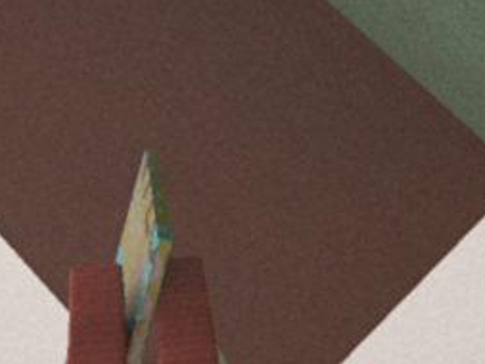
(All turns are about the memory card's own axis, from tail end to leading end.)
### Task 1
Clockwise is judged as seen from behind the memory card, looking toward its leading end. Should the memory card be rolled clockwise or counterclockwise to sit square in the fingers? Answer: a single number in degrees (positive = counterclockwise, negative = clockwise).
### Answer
18
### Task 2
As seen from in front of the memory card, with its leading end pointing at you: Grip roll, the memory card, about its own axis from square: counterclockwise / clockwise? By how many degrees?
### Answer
Counterclockwise, 18 degrees
